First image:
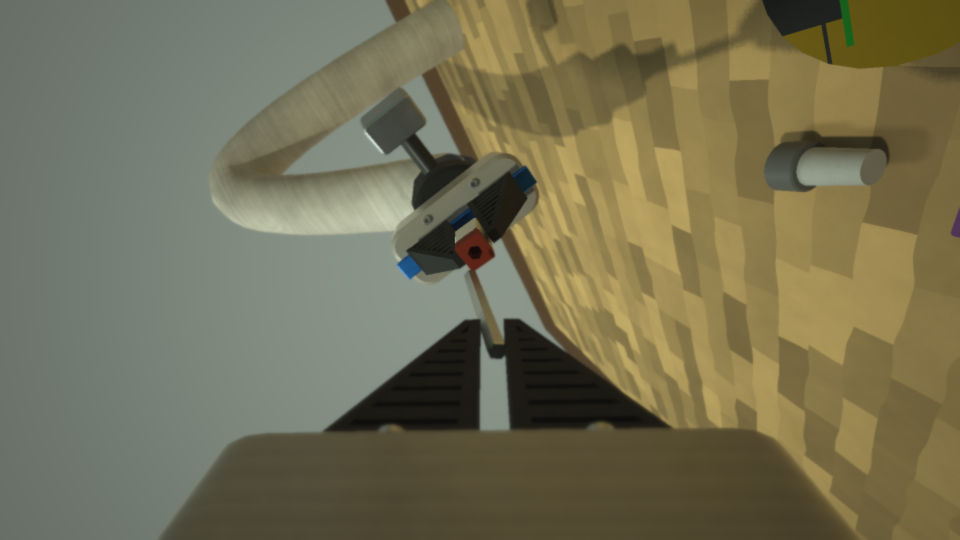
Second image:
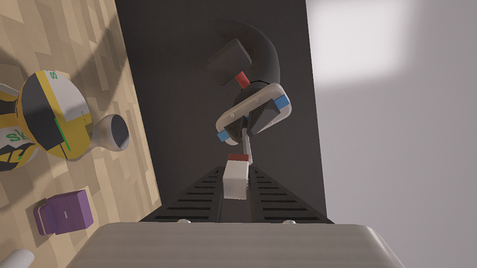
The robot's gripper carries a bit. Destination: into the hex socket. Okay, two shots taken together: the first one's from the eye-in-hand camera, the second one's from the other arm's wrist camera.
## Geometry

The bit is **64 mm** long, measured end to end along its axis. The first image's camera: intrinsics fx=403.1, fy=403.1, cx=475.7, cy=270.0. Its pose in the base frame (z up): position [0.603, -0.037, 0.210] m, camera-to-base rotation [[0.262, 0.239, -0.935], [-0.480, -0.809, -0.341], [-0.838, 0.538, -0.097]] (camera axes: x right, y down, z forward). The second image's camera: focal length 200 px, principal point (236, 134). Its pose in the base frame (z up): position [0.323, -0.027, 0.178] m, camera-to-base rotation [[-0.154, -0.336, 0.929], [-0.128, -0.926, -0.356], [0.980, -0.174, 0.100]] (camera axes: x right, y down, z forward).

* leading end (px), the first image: (470, 275)
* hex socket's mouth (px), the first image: (475, 252)
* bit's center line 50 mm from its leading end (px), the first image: (489, 329)
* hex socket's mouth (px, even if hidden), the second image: (239, 163)
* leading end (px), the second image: (248, 162)
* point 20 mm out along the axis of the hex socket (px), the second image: (241, 149)
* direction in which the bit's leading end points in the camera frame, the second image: [0.01, 0.37, -0.93]
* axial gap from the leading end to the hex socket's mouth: 0.98 cm
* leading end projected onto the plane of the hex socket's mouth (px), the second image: (247, 169)
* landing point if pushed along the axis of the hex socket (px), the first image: (470, 267)
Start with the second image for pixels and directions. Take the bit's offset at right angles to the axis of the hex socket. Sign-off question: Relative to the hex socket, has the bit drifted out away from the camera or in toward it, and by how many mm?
Out away from the camera, 3.6 mm
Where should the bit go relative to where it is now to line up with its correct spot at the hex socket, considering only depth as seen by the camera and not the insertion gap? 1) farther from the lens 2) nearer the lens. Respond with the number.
2
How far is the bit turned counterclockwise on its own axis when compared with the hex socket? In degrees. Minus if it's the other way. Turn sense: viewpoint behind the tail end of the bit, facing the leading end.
-15
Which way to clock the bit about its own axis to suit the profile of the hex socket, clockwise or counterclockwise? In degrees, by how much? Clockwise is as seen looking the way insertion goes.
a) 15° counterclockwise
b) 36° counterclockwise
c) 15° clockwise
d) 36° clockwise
a
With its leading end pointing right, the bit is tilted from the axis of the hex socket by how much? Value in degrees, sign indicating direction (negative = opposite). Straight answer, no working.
6
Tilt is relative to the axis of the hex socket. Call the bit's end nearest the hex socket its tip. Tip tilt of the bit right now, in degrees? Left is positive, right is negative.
-6°
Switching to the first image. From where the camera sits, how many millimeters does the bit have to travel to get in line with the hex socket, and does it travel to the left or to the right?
2.8 mm, to the right
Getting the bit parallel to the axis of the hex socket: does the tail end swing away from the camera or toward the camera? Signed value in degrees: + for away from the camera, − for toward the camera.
3
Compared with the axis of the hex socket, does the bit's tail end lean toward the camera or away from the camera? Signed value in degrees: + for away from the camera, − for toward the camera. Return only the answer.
-3
